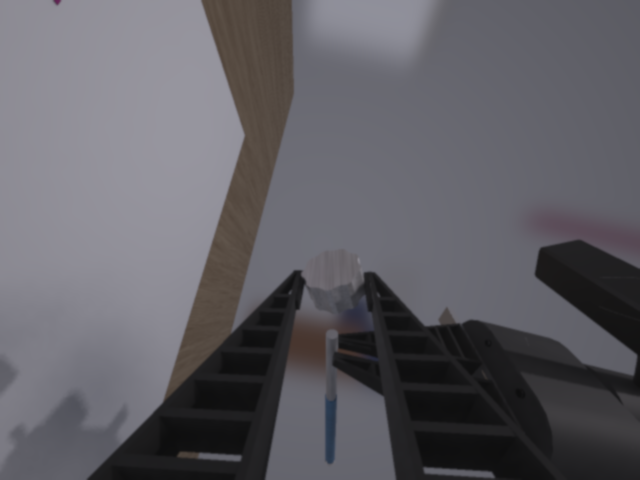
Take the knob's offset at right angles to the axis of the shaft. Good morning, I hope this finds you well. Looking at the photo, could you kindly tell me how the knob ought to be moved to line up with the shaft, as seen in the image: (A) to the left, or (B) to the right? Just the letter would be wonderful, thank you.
A
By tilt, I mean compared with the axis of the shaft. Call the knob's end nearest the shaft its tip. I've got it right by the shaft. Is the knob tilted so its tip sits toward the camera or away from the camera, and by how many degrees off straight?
Tip away from the camera, 8°
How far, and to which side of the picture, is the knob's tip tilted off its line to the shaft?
13° to the right
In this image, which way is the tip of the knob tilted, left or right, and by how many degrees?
Right, 13 degrees
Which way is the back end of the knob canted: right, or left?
It's canted left.
